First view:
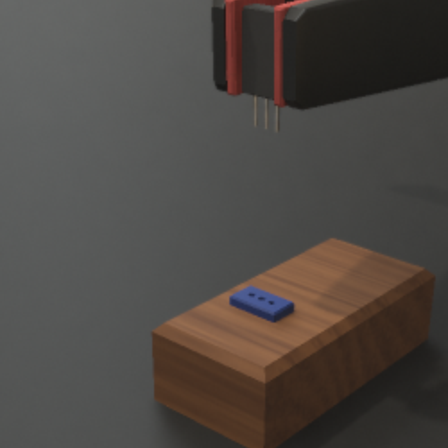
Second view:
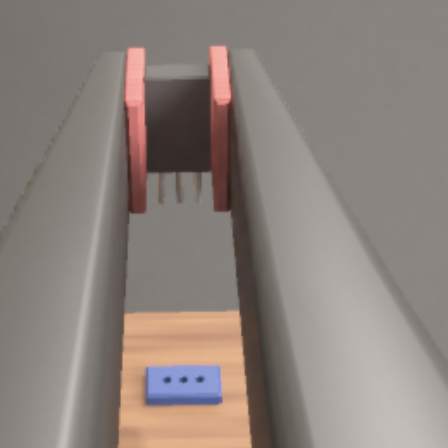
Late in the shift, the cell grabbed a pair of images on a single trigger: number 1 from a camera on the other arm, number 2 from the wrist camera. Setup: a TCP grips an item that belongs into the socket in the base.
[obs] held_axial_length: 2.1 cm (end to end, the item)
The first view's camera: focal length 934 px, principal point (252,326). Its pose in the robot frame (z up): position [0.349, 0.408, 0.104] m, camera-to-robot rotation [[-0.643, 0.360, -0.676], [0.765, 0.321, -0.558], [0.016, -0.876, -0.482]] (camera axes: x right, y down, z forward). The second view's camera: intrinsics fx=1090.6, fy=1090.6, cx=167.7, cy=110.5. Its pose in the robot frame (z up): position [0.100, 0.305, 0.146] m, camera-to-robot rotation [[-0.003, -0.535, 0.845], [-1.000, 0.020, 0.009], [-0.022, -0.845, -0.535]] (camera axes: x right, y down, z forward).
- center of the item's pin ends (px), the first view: (265,128)
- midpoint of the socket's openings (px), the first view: (261,298)
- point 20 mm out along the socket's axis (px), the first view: (264,203)
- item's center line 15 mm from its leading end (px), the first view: (267,43)
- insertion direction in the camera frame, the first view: [-0.02, 0.88, 0.48]
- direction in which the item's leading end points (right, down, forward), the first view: [-0.02, 0.88, 0.48]
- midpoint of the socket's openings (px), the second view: (183,379)
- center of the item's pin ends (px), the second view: (179,201)
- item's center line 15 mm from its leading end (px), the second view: (177,109)
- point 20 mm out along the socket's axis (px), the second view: (181,281)
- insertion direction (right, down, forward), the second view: [0.02, 0.84, 0.53]
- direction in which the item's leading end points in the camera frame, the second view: [0.02, 0.84, 0.53]
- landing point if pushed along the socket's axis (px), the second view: (183,379)
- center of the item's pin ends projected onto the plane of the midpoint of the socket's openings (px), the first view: (261,298)
